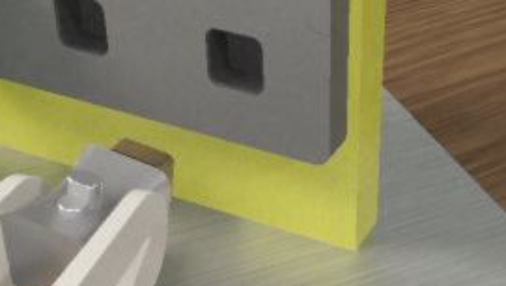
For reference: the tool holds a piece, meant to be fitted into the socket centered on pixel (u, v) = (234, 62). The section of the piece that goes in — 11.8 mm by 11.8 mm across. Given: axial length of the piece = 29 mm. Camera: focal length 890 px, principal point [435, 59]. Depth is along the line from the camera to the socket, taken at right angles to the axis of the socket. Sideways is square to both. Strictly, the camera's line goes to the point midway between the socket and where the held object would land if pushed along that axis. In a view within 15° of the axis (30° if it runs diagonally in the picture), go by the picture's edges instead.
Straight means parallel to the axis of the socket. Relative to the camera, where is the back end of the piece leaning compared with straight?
Toward the camera
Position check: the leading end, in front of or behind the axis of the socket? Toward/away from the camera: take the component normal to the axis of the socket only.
Behind
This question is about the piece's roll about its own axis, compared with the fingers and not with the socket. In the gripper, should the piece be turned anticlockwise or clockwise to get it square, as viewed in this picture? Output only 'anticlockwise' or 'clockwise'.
anticlockwise
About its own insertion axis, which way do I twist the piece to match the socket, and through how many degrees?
Counterclockwise, through 9 degrees.
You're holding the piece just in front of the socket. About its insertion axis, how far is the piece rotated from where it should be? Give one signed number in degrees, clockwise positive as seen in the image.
+9°
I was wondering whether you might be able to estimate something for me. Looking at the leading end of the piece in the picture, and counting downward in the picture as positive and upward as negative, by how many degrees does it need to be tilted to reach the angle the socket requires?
+2°
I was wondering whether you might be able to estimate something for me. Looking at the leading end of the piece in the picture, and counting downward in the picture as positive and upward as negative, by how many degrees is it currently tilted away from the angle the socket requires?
-2°
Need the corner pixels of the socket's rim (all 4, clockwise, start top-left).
[207, 29], [260, 41], [261, 94], [210, 81]
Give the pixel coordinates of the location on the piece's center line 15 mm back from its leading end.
[97, 215]
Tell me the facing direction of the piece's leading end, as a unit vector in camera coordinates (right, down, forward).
[0.29, -0.42, 0.86]
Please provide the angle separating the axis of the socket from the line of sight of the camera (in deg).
42
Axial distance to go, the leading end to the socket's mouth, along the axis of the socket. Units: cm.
2.4 cm
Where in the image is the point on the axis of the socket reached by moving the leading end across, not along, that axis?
[162, 118]
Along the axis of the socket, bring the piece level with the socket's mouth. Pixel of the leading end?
[217, 109]
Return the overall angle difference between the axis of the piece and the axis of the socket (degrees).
4
